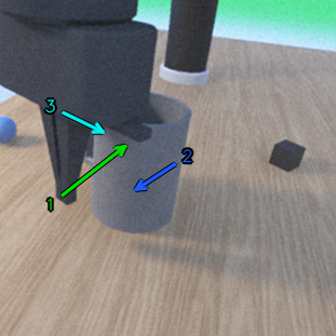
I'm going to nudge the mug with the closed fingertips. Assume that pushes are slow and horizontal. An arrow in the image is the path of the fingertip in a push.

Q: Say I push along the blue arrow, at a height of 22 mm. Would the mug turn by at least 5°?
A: Yes.
